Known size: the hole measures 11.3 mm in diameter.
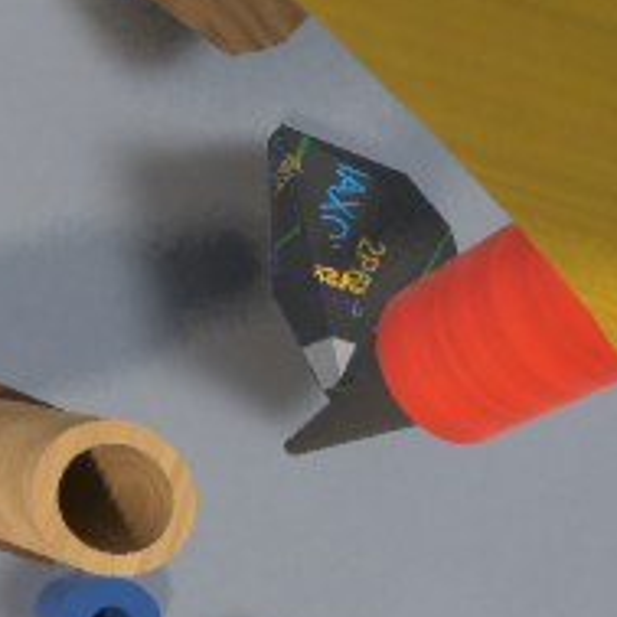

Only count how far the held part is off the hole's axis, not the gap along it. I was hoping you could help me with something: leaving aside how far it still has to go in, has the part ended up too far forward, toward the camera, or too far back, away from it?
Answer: back
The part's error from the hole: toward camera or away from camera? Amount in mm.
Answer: Away from camera, 17.3 mm.
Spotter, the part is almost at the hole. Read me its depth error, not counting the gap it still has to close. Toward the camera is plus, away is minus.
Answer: -17.3 mm
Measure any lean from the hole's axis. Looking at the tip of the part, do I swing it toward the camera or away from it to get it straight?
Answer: Toward
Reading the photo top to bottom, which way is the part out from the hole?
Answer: Toward the top
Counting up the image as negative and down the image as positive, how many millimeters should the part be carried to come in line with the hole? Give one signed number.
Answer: +9.4 mm
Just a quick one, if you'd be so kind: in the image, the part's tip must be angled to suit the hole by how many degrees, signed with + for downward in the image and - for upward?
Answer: -19.4°
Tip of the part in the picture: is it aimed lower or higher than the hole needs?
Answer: lower
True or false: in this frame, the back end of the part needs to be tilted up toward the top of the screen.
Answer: False
